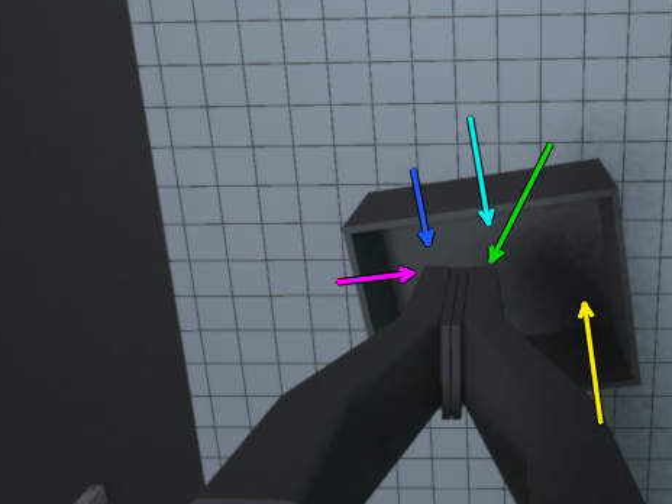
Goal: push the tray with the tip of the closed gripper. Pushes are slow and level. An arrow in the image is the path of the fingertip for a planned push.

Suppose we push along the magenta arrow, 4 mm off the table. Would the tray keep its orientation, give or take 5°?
Yes.
